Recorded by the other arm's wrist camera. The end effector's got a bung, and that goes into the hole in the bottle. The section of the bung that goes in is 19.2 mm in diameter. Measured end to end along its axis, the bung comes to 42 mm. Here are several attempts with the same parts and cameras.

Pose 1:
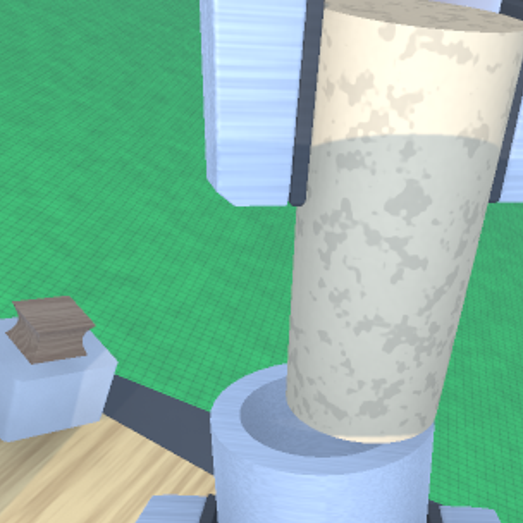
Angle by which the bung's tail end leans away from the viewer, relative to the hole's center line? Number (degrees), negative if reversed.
-0.9
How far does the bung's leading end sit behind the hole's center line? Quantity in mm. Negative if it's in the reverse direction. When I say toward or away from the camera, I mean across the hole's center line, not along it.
-0.1
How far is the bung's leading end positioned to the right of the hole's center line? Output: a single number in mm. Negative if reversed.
+4.6
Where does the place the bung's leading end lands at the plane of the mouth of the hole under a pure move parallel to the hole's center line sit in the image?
(360,412)

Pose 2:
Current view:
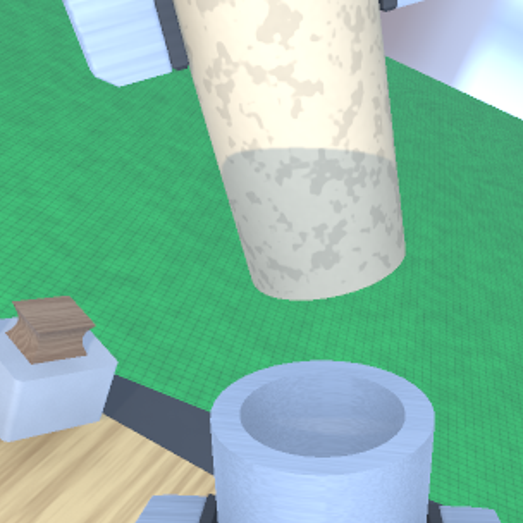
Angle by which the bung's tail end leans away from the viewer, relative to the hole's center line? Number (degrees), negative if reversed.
-3.8
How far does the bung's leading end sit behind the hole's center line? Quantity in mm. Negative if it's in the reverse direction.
+5.5
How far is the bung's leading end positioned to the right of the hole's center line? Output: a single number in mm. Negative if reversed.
+0.6
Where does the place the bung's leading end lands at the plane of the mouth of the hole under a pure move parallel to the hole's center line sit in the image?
(327,389)

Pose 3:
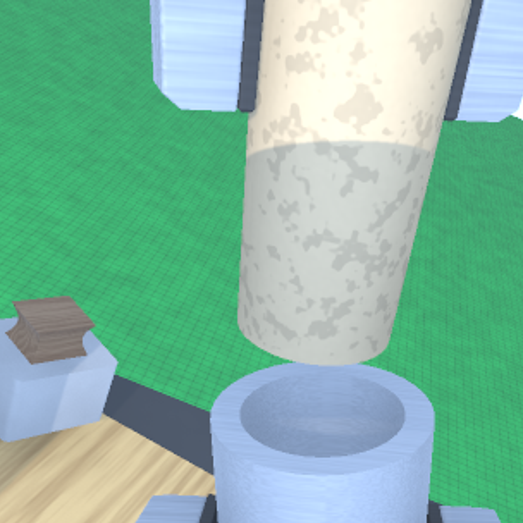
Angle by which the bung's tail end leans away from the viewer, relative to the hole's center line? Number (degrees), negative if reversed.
-3.2
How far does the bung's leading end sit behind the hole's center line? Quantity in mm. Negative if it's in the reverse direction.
+2.9
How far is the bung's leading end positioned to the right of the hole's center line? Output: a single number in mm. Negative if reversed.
-1.0
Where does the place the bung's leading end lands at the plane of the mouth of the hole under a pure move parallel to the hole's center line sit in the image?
(314,399)

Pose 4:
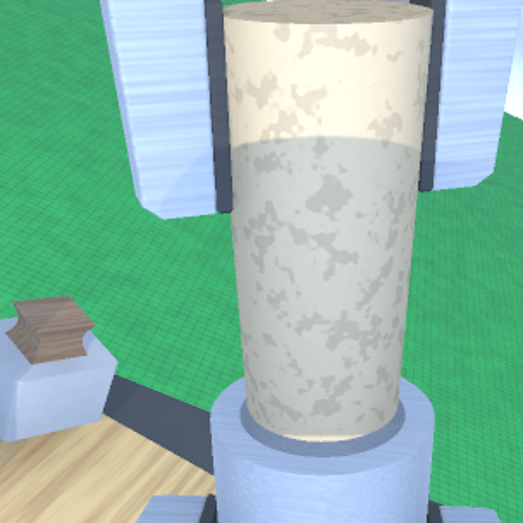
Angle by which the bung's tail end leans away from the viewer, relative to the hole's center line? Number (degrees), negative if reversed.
0.0
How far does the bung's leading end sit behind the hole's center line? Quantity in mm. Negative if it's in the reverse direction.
0.0
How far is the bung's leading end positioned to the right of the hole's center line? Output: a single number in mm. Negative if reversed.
0.0
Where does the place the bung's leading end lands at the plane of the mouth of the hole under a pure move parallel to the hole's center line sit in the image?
(322,411)

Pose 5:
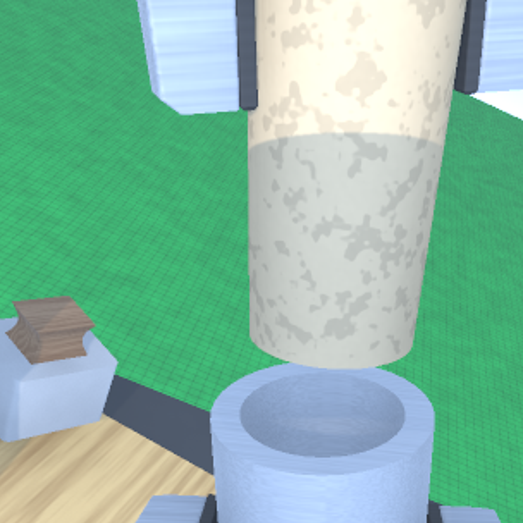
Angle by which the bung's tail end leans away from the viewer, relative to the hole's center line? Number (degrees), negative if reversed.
+3.3
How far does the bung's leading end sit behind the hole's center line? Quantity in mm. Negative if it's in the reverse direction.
-3.1
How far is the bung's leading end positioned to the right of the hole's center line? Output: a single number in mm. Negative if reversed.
+0.9
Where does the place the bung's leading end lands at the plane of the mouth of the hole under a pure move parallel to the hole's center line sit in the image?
(330,425)

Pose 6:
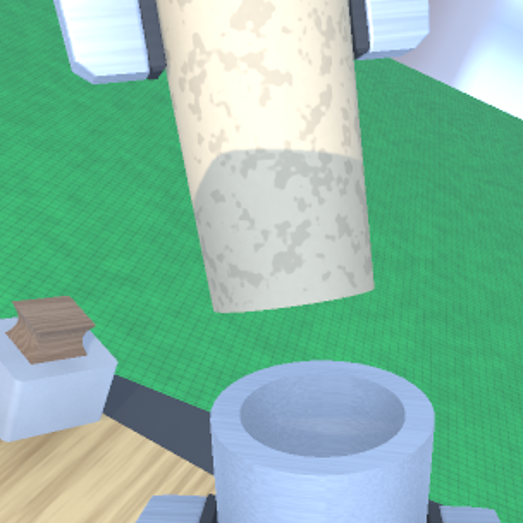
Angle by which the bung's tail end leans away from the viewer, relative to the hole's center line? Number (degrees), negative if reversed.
+18.3
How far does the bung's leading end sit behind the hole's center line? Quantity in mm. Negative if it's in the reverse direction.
-0.1
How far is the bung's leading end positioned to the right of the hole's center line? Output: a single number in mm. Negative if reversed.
-3.2
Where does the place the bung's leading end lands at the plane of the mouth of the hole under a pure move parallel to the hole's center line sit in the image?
(295,412)

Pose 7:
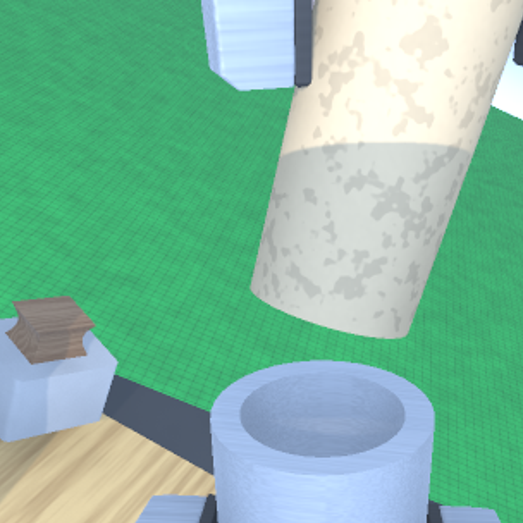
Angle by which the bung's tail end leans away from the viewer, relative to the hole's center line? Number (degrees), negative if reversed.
+11.2
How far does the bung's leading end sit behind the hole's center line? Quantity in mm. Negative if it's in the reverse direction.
-1.7
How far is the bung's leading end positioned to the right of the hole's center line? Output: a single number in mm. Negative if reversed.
+0.8
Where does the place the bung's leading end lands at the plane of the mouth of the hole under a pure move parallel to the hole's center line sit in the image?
(328,418)

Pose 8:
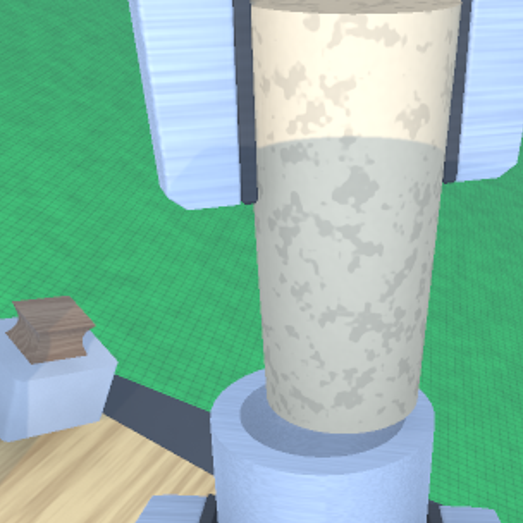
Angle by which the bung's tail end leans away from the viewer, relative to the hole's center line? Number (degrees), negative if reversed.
-0.6
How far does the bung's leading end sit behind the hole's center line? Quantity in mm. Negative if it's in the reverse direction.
+0.4
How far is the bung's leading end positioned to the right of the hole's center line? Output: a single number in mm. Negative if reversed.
+2.3
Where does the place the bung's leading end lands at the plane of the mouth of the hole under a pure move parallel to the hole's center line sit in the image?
(341,409)
